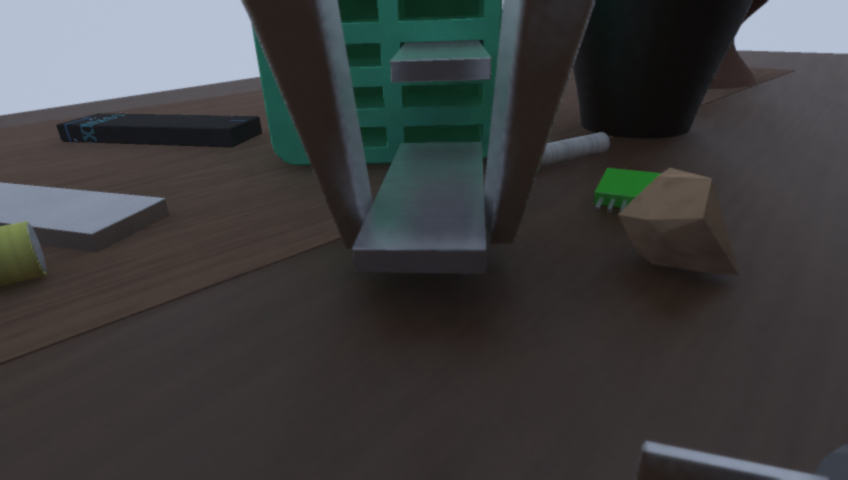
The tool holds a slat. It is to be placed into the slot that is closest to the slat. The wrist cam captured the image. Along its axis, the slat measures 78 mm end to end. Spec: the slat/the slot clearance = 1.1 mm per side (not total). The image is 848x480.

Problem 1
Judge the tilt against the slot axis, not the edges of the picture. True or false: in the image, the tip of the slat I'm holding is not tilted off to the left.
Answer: True
